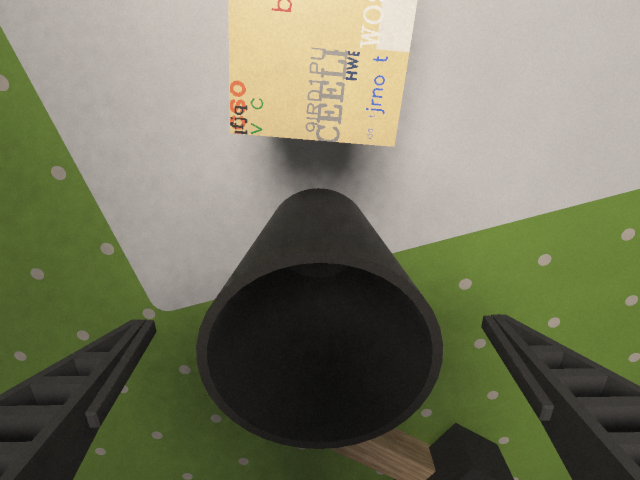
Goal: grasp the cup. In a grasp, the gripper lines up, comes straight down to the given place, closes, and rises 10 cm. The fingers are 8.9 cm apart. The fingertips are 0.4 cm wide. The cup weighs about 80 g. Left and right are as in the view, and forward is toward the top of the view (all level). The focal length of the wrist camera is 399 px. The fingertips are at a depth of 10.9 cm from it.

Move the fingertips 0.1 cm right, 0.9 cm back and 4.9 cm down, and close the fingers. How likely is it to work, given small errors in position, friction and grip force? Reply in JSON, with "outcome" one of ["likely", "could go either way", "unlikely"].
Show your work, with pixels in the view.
Open fingertips: [207, 270] and [432, 267]
Their height above the table: 7.3 cm
Way in: clear.
The fingers overlap it by 3.4 cm from their tips.
Width at the pads: 7.4 cm
Once gripped, the pads press on it about 30° from head-on.
Weight: about 80 g
Center of mass: [318, 279], 1.8 cm horizontally from the middle of where it's gripped
The pads can hold that.
Answer: {"outcome": "likely"}

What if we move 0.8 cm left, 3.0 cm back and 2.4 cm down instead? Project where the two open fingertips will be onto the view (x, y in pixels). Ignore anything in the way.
[172, 353] and [421, 350]

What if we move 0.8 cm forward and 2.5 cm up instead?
[105, 366] and [532, 359]

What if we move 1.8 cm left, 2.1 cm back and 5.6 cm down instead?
[169, 287] and [379, 284]

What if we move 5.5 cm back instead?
[183, 463] and [454, 458]

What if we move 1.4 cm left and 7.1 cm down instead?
[183, 227] and [387, 225]

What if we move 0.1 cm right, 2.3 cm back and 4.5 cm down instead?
[208, 307] and [431, 303]

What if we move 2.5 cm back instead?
[169, 393] and [467, 389]
